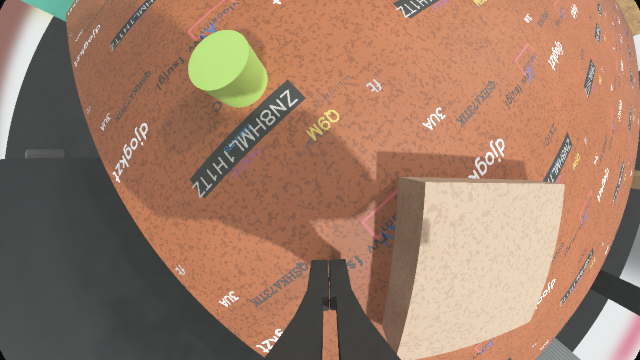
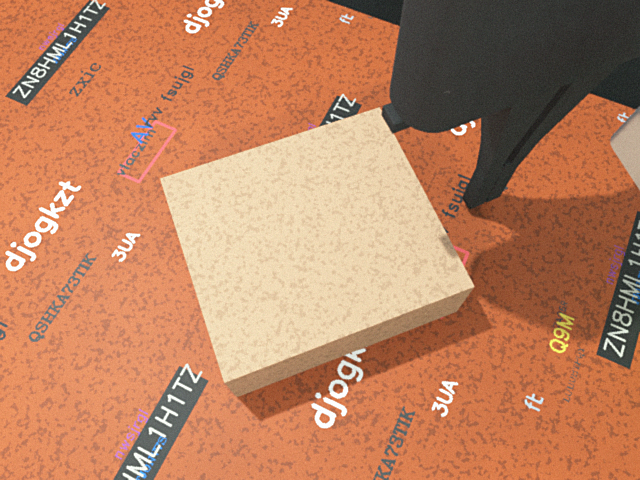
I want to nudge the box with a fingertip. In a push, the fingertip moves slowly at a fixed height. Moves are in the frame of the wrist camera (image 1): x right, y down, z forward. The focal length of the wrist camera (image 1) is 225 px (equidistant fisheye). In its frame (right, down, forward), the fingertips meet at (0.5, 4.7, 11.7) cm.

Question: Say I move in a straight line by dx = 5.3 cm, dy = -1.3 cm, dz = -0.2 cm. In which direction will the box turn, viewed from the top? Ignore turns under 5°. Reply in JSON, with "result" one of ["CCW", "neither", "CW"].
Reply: {"result": "CW"}
